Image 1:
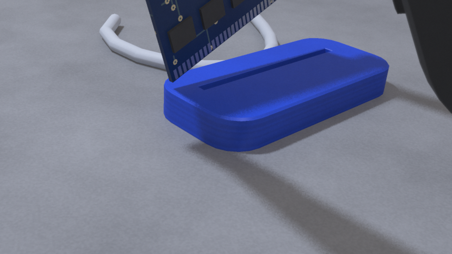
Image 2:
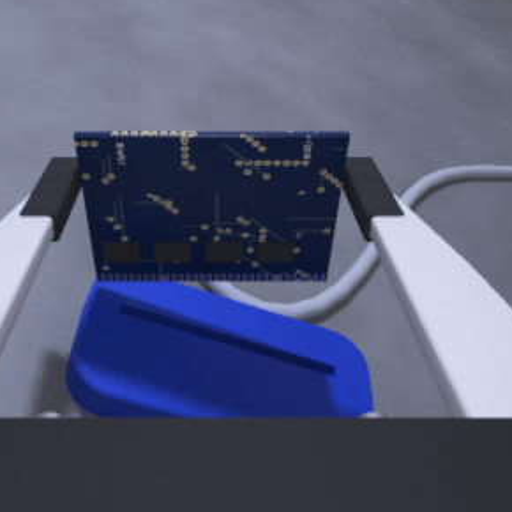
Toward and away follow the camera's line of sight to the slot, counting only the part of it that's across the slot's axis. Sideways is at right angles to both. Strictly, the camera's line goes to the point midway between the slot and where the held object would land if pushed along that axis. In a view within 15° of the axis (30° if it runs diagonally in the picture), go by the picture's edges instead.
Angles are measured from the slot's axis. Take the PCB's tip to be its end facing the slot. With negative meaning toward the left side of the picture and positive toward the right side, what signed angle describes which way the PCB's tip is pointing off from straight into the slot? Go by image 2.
+17.5°
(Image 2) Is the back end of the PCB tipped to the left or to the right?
left
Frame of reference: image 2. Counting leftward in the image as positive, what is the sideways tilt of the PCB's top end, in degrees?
17.5°
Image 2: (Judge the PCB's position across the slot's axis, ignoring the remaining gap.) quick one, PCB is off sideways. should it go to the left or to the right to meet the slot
to the right
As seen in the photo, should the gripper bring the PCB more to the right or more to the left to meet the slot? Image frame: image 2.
It should bring it more to the right.
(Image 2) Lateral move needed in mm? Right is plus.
13.4 mm
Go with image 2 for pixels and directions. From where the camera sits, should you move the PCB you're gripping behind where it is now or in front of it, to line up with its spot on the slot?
In front
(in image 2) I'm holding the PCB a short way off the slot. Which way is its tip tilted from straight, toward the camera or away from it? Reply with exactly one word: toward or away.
away
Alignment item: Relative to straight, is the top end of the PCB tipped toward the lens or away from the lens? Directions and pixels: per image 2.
The top end is tipped 10.1° toward the lens.
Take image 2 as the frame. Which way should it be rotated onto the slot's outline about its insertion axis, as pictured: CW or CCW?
CW
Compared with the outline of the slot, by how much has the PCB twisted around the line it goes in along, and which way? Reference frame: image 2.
Anticlockwise, 5.1°.
